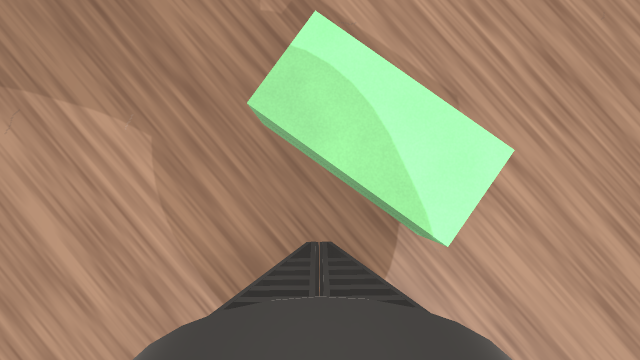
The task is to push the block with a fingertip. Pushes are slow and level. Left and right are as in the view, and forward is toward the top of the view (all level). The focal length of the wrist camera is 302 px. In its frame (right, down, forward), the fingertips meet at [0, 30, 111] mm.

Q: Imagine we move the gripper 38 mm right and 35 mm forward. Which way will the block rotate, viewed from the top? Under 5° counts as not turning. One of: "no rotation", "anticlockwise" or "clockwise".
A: anticlockwise
